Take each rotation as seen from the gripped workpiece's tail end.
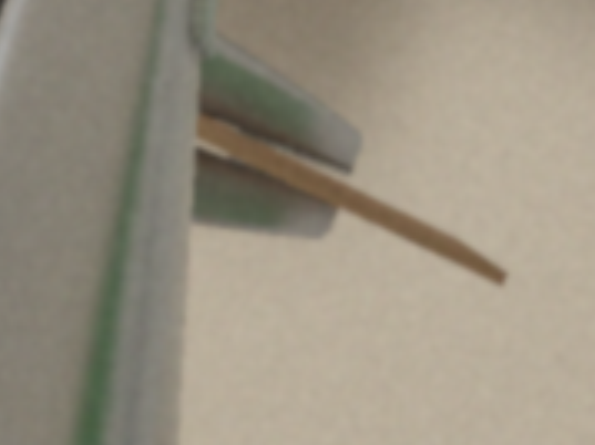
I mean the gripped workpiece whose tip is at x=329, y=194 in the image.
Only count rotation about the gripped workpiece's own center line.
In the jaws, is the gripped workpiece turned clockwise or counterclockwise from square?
Counterclockwise
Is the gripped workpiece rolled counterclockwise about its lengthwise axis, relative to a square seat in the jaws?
Yes
